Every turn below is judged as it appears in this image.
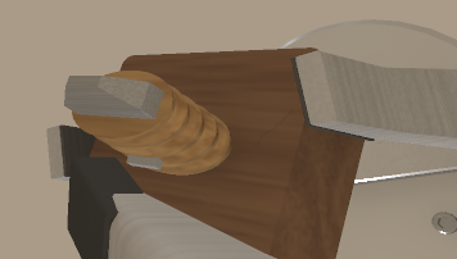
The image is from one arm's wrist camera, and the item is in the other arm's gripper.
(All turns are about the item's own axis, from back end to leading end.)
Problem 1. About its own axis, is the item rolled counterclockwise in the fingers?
No

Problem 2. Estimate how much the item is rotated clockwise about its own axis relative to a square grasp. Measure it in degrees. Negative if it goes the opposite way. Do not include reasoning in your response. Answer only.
17
